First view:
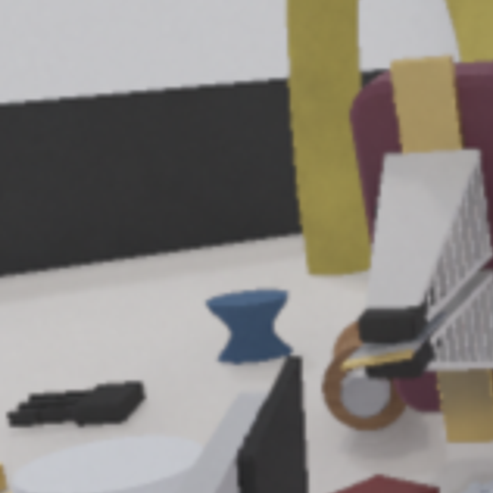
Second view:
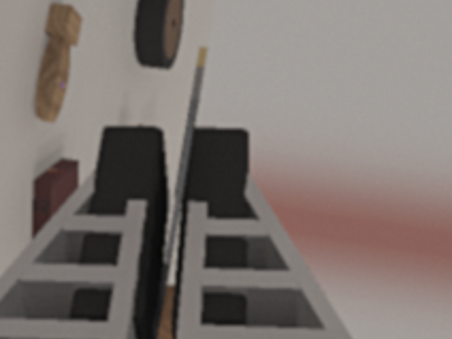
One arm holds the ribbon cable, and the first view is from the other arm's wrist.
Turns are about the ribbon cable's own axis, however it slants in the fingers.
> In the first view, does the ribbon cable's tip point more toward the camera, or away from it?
Toward

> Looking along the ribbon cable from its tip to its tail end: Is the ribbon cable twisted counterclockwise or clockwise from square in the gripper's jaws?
Counterclockwise

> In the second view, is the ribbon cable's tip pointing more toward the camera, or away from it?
Away

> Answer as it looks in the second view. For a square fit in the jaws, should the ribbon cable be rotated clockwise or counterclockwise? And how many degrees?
8.9° counterclockwise

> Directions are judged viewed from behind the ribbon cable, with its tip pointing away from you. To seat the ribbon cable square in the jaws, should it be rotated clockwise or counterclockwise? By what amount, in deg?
8.9° counterclockwise

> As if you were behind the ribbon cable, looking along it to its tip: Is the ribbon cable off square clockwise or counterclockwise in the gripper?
Clockwise
